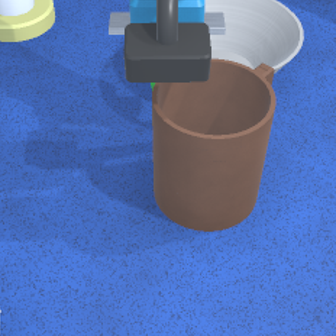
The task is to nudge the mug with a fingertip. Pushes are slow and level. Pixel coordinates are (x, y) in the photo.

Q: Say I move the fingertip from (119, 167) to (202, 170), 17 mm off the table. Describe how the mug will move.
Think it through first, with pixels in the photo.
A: In the photo, it goes mostly right.
The center of mass is at (213, 149). Projected to the push's height, it's at (210, 171).
The push's line passes through the center of mass.
Pushing right, through the center of mass, slides it with almost no turn.
Answer: It slides along with almost no turn.
